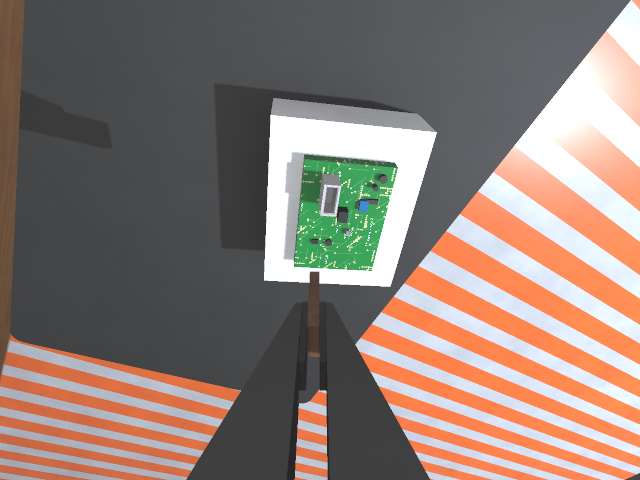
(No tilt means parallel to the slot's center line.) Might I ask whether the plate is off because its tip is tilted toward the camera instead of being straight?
No
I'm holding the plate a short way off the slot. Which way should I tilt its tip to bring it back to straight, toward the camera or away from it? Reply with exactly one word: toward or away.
toward
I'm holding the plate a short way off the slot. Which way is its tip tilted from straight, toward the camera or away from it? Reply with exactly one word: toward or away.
away
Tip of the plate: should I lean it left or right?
Left.
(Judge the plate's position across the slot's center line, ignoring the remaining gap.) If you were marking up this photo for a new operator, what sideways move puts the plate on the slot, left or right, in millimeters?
Right, 14.5 mm
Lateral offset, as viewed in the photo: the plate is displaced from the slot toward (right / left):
Left
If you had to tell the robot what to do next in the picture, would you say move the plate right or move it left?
I'd say move it right.
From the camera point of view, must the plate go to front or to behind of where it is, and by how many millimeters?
To front, 4.2 mm
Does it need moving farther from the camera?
No.
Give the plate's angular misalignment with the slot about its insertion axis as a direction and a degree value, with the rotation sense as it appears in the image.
anticlockwise 7 deg
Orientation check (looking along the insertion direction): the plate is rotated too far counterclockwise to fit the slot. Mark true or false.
True
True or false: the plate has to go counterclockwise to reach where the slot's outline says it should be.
False.
